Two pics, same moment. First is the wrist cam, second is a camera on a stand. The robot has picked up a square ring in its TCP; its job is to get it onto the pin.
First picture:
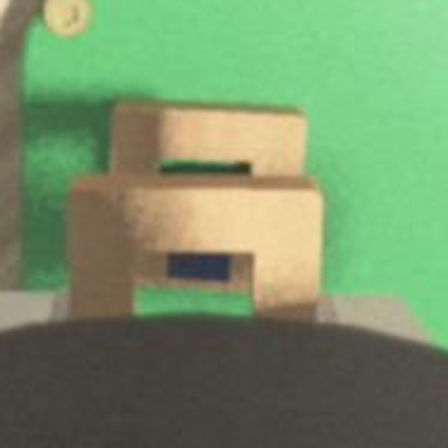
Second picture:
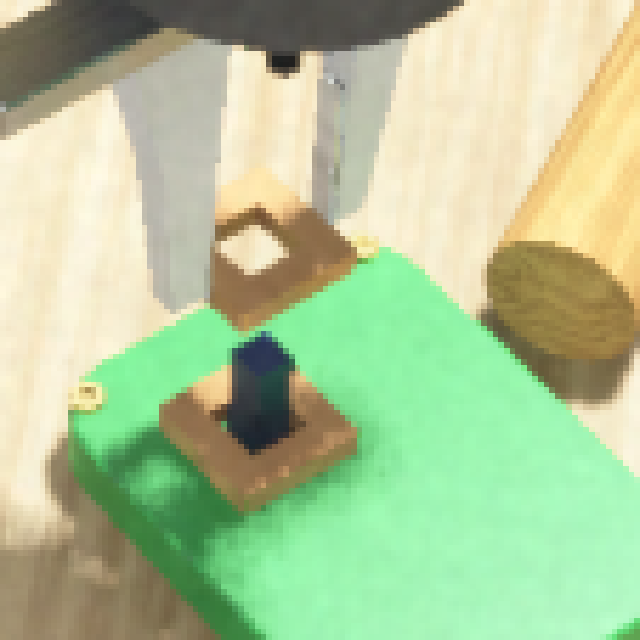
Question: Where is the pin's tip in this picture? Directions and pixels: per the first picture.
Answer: (199, 251)
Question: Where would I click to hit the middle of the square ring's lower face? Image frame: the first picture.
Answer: (193, 287)
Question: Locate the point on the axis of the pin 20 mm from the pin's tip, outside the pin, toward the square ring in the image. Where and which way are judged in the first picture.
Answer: (191, 336)
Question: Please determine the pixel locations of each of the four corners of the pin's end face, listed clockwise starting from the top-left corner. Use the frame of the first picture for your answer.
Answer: (169, 220), (233, 223), (229, 282), (166, 278)
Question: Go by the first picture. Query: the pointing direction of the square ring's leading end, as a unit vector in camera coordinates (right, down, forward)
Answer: [0.02, -0.35, 0.94]
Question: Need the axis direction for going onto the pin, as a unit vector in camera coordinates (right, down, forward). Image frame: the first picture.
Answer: [0.06, -0.37, 0.93]
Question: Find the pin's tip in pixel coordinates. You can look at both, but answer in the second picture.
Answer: (262, 353)
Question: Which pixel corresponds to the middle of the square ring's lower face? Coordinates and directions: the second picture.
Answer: (251, 260)
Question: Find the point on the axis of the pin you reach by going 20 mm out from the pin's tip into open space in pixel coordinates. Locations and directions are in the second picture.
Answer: (267, 261)
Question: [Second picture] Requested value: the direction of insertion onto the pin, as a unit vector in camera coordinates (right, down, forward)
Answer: [0.02, 0.73, 0.69]
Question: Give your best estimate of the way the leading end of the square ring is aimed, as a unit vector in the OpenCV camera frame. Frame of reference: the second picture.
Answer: [0.00, 0.75, 0.66]
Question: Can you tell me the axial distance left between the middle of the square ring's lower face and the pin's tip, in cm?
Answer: 1.71
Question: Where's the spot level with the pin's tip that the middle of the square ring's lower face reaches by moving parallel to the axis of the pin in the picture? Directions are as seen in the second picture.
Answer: (247, 339)
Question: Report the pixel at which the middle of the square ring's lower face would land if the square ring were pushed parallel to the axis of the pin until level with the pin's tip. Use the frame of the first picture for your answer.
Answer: (200, 220)
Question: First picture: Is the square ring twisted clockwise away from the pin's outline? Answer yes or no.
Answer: No
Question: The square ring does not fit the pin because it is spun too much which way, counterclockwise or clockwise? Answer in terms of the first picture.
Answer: counterclockwise
